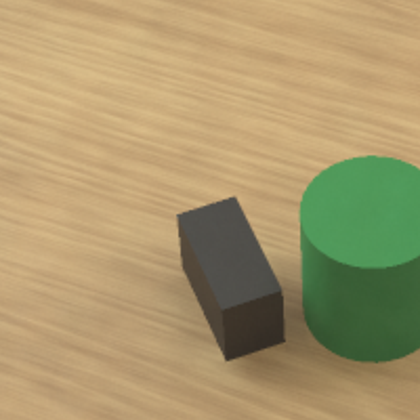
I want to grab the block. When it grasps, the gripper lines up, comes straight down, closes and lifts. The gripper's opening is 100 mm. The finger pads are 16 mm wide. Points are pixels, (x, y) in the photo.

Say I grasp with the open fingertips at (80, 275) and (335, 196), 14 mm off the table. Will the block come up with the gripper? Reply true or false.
true
